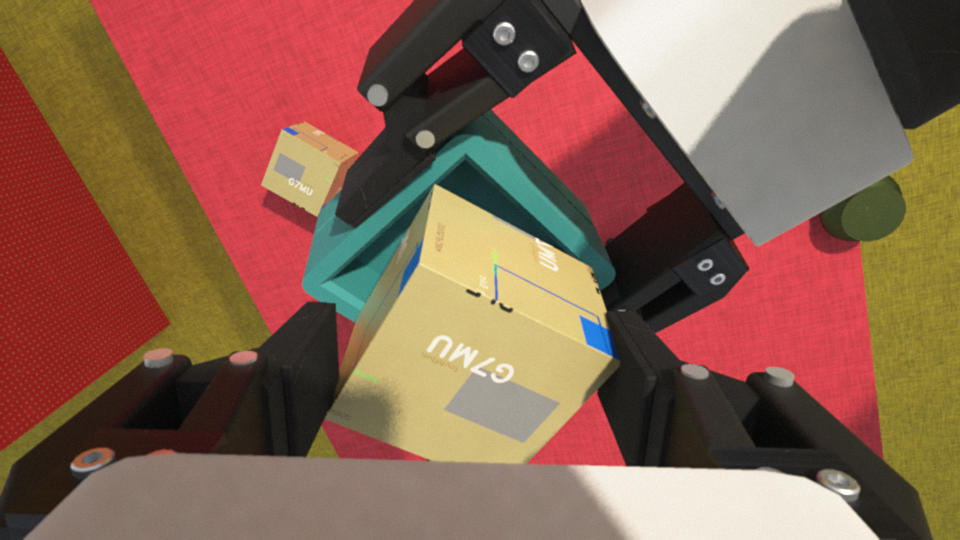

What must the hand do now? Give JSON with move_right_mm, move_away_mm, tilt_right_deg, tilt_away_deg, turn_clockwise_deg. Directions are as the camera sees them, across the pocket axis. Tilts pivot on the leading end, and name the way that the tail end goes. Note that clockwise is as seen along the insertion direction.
{"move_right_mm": -2.0, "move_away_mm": 5.0, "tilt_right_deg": 5, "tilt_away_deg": 8, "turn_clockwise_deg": 17}
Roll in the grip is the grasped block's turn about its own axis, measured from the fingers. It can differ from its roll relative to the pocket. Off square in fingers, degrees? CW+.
+28.4°
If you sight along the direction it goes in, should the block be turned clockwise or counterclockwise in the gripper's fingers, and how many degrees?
Counterclockwise, 28.4 degrees
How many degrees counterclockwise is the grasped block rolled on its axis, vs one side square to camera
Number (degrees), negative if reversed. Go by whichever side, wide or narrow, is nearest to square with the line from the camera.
-28.2
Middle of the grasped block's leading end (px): (470, 293)
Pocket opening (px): (462, 280)
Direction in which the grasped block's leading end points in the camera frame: [0.01, -0.52, 0.85]
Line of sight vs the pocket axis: 40.4 deg
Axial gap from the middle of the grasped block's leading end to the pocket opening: 12.0 mm
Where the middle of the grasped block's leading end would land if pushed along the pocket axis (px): (467, 267)
